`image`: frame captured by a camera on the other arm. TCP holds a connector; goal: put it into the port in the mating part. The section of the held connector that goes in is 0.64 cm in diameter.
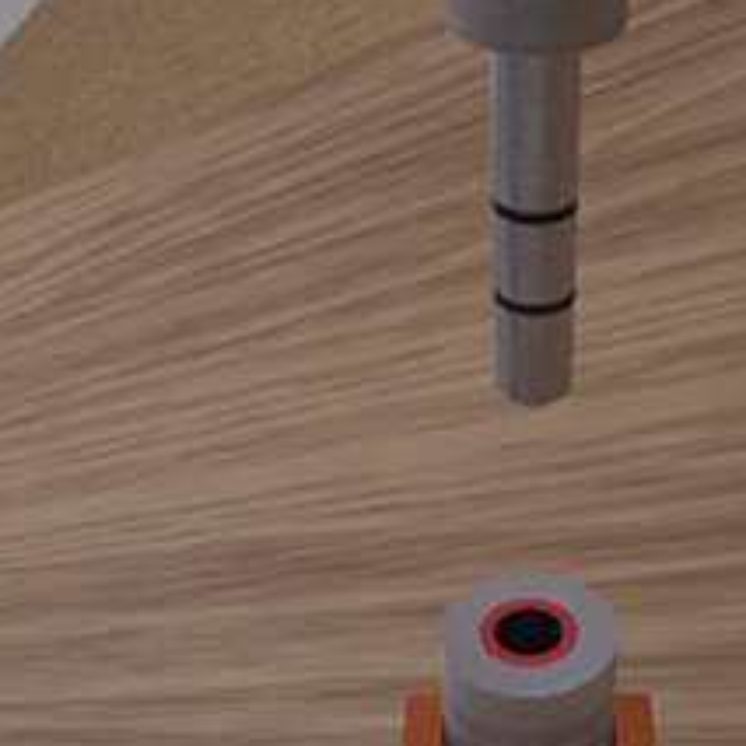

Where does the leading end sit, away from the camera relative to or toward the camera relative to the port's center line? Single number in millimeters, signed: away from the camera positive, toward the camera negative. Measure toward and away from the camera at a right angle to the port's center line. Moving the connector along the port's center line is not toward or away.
1.3
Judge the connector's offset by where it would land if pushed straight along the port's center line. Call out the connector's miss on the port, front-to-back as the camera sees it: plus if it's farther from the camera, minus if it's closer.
+1.3 mm
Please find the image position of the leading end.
(533, 392)
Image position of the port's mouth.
(528, 632)
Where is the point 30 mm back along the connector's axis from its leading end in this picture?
(536, 19)
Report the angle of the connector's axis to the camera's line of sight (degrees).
56 deg
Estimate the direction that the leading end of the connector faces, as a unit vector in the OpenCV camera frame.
[0.00, 0.72, 0.69]
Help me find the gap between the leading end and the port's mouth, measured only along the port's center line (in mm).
26.1 mm
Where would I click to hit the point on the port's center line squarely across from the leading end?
(528, 401)
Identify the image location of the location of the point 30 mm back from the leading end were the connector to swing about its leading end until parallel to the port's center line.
(534, 22)
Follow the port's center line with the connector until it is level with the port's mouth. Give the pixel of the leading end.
(533, 622)
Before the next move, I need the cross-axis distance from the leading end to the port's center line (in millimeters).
1.3 mm
